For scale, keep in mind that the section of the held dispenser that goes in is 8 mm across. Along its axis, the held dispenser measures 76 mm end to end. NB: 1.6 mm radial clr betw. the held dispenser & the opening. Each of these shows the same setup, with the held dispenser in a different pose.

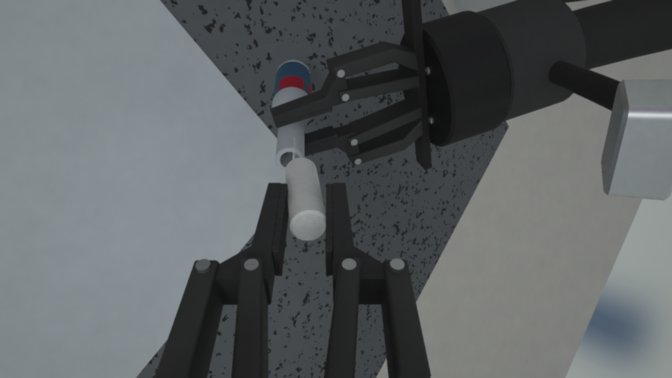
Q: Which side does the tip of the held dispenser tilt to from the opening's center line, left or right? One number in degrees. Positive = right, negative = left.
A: -4

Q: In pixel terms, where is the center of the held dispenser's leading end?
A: (295, 138)

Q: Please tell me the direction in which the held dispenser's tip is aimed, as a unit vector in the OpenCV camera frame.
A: [-0.15, -0.53, 0.84]

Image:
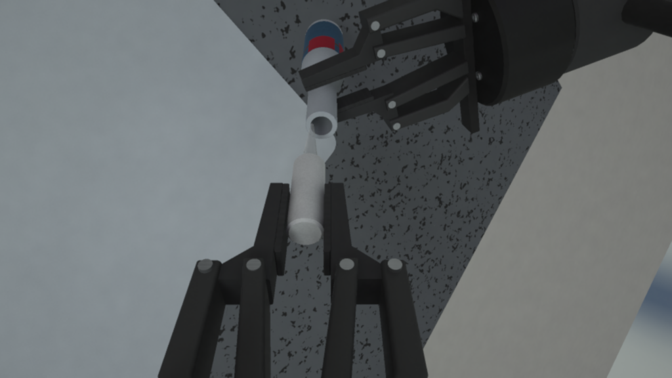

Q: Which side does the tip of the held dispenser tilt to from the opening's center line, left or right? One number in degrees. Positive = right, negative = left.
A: 0

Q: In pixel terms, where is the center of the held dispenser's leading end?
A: (312, 124)

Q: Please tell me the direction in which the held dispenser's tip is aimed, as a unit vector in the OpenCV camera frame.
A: [-0.01, -0.64, 0.76]

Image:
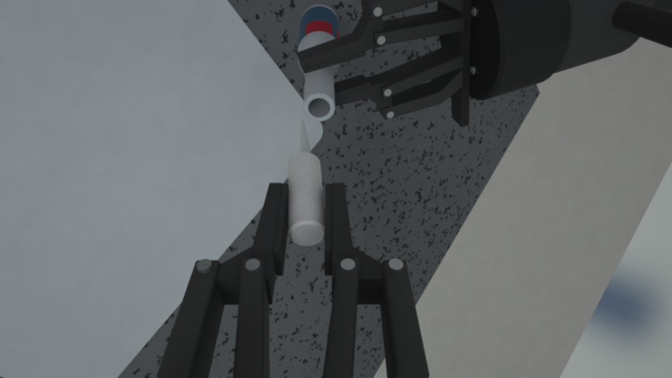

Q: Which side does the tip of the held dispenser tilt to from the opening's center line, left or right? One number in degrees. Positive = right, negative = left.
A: -3

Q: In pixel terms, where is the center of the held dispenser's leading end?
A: (302, 120)

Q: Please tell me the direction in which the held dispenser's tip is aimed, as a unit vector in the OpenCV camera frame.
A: [-0.09, -0.68, 0.73]

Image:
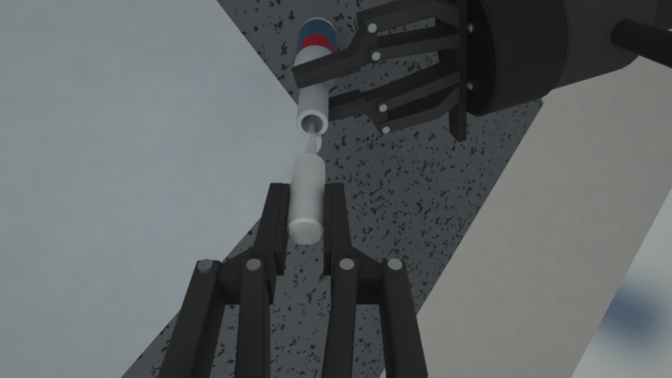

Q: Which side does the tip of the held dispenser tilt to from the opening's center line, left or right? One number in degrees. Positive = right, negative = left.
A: 0

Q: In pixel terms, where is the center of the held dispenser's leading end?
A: (312, 124)

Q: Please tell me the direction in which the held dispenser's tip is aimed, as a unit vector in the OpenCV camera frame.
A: [-0.01, -0.64, 0.76]

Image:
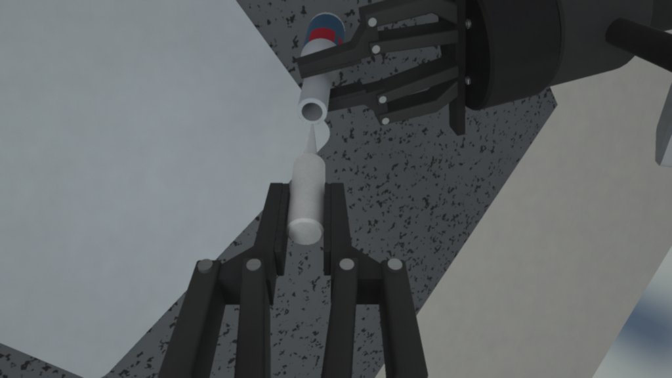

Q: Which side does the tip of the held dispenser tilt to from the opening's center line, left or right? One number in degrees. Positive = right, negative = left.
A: -3

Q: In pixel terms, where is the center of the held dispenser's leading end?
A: (312, 124)

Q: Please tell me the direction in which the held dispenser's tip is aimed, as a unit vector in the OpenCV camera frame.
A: [-0.01, -0.64, 0.76]

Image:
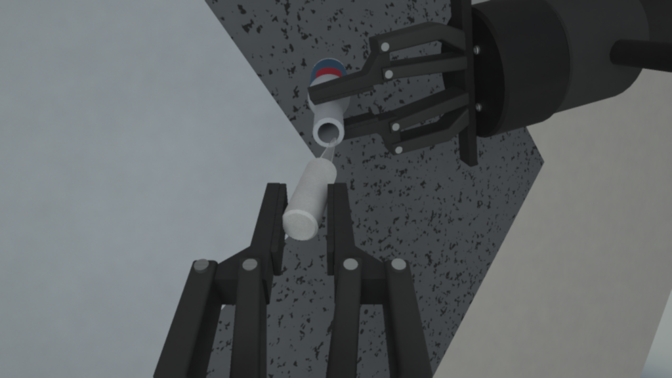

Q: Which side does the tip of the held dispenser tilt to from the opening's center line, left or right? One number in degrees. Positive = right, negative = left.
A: 10

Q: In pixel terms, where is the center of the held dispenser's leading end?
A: (334, 138)

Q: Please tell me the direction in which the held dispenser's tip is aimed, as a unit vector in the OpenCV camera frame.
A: [0.17, -0.52, 0.84]

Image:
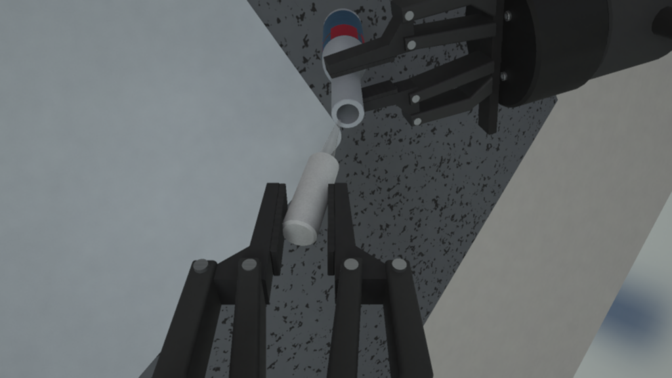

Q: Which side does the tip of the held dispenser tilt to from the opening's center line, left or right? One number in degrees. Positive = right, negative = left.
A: 13

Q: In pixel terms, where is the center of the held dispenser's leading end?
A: (339, 120)

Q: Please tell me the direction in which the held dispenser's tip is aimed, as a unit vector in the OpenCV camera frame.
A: [0.21, -0.67, 0.71]

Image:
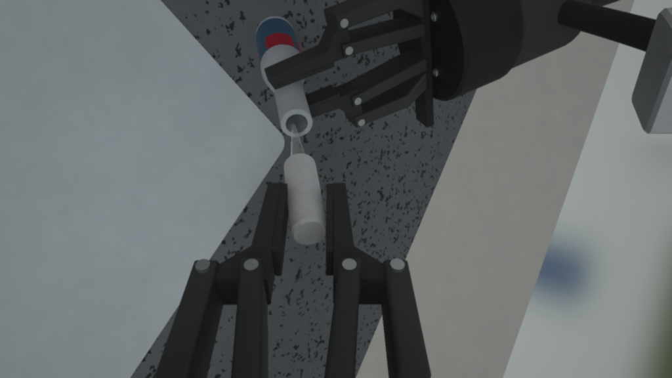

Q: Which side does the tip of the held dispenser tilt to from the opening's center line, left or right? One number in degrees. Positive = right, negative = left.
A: 2

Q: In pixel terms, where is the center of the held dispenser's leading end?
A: (293, 124)

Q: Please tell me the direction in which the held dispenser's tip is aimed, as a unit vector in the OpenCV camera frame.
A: [-0.16, -0.64, 0.75]
